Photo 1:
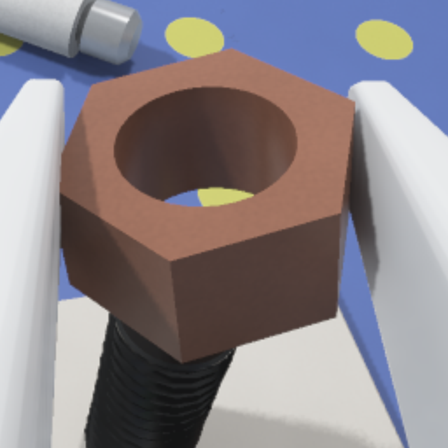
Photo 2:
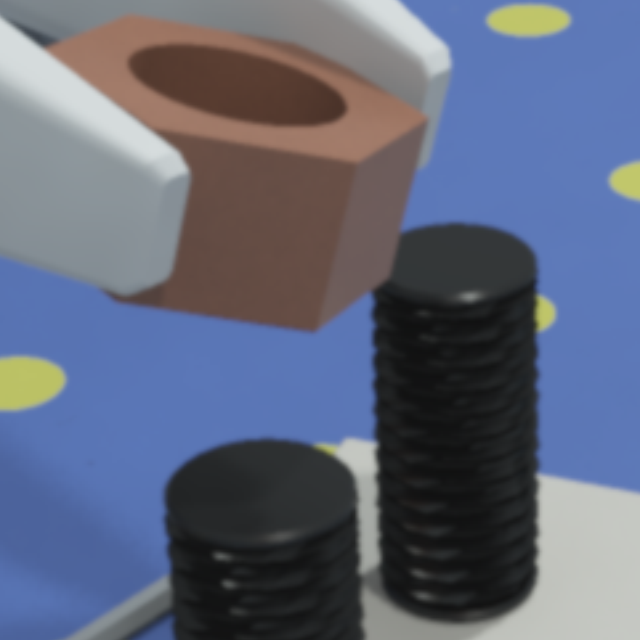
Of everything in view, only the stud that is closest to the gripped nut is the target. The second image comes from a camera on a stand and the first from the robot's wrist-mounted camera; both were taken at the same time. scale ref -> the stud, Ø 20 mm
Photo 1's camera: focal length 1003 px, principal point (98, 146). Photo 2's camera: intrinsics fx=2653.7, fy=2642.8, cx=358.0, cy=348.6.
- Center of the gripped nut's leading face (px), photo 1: (212, 245)
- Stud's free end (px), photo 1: (179, 309)
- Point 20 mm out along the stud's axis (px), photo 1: (204, 229)
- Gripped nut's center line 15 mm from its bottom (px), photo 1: (205, 155)
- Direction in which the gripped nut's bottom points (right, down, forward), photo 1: [0.13, 0.75, 0.64]
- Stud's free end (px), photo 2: (259, 485)
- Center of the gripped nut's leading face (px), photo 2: (201, 250)
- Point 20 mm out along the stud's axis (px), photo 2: (249, 306)
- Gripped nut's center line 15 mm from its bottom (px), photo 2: (233, 104)
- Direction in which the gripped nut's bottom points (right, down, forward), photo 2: [-0.22, 0.89, 0.39]
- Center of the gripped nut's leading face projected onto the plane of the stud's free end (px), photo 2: (216, 467)
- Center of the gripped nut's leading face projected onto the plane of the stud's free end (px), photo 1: (179, 344)

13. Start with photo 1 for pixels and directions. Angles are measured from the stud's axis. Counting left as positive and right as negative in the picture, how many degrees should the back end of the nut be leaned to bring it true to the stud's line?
-15°

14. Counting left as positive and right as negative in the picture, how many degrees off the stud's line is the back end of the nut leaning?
15°

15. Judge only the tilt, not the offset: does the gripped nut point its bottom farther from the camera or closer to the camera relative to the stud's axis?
Closer

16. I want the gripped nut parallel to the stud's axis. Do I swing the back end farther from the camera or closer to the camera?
Closer

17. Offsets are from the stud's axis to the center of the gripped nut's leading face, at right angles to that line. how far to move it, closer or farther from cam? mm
farther, 5.5 mm

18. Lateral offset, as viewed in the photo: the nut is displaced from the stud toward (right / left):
Right

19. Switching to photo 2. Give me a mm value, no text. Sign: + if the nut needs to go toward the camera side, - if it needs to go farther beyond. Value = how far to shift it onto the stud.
3.9
